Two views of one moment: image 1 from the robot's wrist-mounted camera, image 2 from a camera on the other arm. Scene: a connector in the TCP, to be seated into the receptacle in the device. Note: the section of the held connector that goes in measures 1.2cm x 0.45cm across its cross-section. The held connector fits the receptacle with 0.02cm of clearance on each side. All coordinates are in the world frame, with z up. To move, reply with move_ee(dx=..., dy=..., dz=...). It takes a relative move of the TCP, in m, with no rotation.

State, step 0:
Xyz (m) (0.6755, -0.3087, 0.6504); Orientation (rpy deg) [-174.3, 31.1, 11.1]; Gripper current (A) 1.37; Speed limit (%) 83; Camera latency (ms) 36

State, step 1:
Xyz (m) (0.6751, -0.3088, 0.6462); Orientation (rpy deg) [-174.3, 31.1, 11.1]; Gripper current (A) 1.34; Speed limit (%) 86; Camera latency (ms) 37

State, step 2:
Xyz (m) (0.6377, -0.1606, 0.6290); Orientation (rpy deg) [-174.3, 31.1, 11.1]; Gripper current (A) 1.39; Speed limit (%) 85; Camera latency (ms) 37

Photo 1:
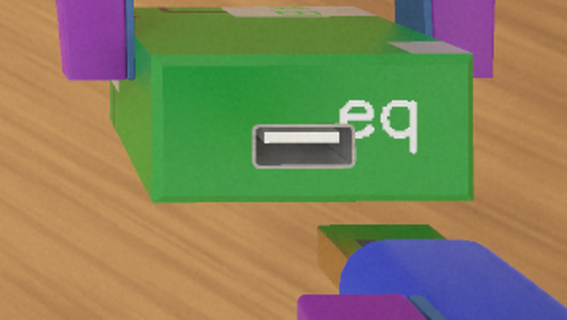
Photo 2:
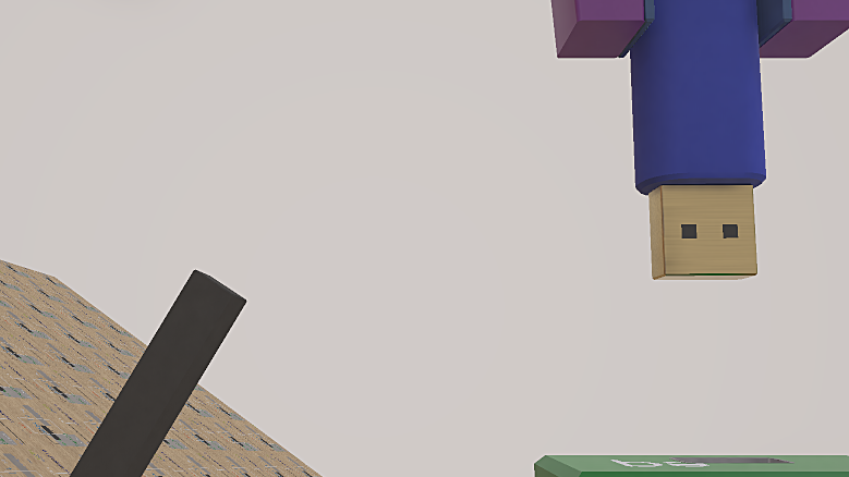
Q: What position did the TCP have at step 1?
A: (0.6751, -0.3088, 0.6462)
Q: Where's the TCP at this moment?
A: (0.6377, -0.1606, 0.6290)
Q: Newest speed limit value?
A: 85%
